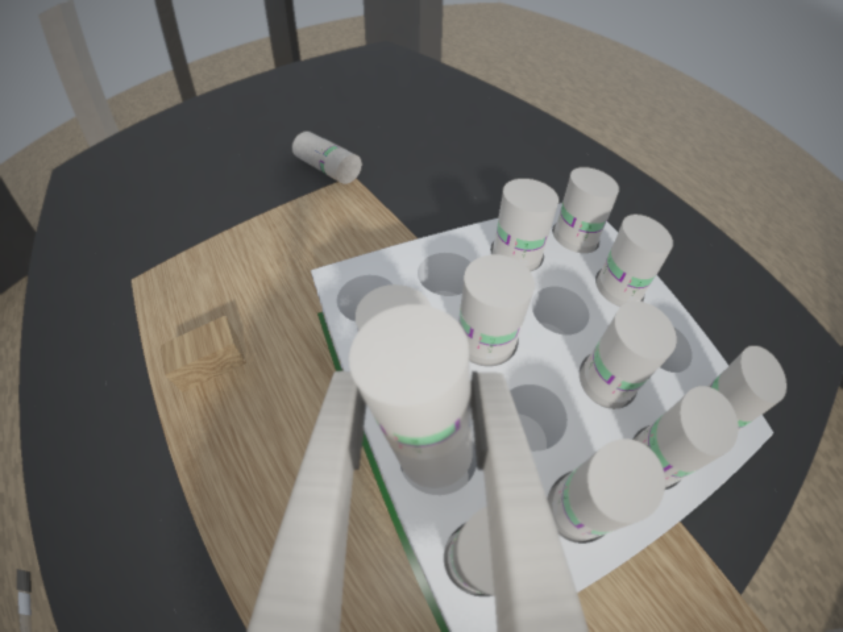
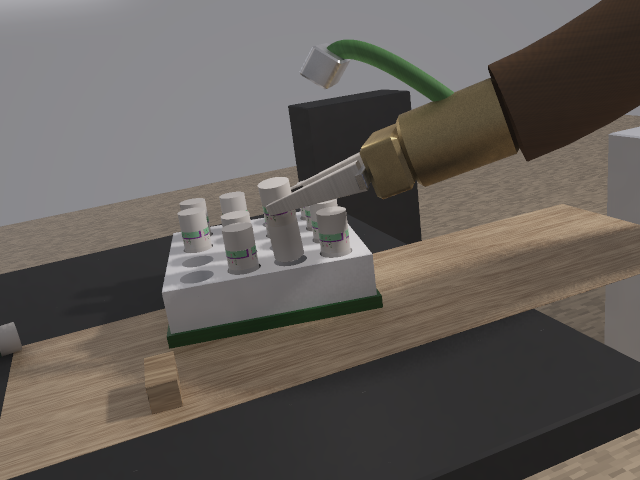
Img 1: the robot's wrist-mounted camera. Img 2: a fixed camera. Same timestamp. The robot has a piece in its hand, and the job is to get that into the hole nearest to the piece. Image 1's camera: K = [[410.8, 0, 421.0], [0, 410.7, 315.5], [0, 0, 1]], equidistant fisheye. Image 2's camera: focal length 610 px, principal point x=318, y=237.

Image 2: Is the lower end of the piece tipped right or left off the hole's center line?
right
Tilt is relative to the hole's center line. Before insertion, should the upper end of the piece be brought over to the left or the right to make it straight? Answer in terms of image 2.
right
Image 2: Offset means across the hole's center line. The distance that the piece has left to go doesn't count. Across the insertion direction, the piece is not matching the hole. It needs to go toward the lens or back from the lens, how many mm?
Back from the lens, 1.0 mm.
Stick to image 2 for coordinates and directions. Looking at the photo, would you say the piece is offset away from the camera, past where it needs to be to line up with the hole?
No
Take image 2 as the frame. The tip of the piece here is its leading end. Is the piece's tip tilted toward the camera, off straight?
No.
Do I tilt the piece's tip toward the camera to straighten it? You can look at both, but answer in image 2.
Yes.
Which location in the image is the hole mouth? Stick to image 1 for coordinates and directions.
x=438, y=457
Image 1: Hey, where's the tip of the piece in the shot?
x=436, y=454
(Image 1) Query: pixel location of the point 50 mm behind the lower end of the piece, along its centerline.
x=418, y=389
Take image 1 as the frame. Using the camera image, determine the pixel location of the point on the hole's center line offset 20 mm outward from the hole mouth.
x=441, y=439
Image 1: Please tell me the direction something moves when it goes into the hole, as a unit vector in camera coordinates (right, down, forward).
[-0.01, 0.60, 0.80]
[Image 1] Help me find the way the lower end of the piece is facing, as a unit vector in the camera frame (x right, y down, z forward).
[0.12, 0.61, 0.78]
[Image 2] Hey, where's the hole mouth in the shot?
x=290, y=260
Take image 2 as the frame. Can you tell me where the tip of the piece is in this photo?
x=289, y=255
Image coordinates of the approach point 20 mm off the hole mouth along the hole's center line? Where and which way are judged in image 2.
x=287, y=238
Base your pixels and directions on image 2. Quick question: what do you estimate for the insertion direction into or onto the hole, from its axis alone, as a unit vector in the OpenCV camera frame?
[0.13, 0.94, 0.31]
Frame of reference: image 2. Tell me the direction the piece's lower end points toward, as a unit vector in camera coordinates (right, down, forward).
[0.18, 0.89, 0.42]
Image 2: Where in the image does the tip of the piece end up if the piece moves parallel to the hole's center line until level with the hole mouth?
x=290, y=260
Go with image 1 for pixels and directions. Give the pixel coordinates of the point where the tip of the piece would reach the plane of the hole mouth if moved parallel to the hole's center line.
x=435, y=457
